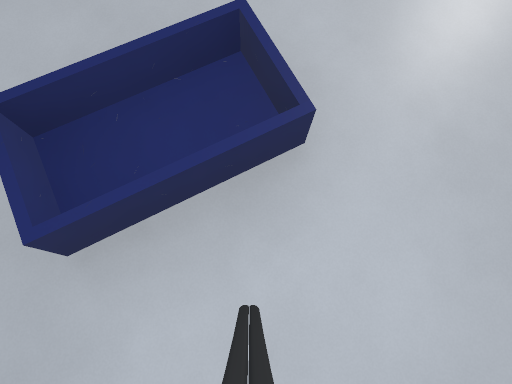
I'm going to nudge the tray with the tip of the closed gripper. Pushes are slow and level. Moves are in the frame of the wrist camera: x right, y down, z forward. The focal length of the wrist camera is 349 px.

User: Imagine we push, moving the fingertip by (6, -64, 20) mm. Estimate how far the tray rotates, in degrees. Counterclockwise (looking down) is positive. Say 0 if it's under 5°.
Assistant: 13
